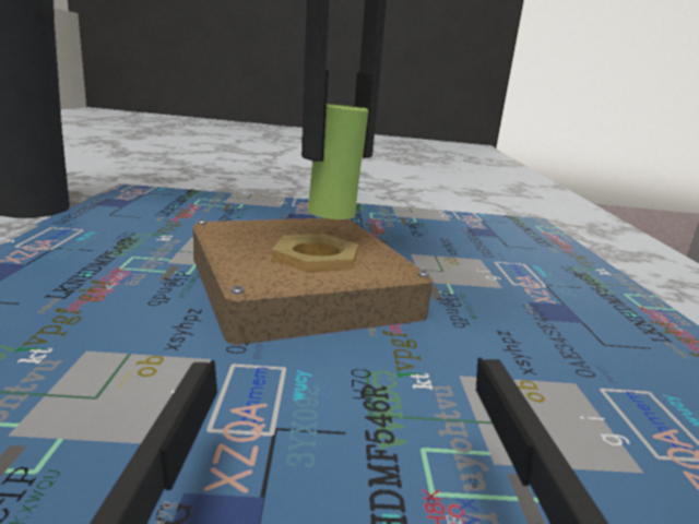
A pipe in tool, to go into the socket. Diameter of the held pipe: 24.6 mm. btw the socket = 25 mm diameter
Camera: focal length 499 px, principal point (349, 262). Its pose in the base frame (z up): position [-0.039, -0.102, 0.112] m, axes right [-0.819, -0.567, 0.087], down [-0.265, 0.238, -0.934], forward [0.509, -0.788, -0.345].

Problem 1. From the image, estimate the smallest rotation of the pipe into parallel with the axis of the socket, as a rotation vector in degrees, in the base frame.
[-2, 1, 0]
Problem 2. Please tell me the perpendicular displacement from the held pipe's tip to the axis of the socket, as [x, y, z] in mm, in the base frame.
[2.9, 6.7, 0.0]
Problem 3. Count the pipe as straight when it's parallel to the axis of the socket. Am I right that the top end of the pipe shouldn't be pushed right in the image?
Yes
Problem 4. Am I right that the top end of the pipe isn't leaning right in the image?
No
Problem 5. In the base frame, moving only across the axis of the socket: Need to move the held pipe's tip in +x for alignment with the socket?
yes
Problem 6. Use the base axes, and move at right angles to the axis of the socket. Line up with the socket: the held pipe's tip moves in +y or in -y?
+y
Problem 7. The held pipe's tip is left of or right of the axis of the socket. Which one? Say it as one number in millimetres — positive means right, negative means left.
+6
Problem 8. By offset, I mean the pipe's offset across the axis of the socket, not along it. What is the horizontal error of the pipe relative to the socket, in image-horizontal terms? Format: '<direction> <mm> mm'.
right 6 mm
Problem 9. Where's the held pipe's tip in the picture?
(331, 212)
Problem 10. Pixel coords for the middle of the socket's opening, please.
(316, 246)
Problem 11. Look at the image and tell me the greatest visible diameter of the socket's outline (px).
48 px
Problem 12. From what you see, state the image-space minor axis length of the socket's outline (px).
15 px
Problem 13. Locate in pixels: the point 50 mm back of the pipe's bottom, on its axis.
(342, 112)
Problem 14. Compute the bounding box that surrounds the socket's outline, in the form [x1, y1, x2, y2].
[292, 239, 340, 254]
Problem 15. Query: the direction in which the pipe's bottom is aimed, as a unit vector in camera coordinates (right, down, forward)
[-0.12, 0.94, 0.32]
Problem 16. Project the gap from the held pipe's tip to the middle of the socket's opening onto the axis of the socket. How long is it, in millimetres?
18 mm
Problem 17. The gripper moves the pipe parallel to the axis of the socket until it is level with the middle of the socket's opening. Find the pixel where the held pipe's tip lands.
(328, 245)
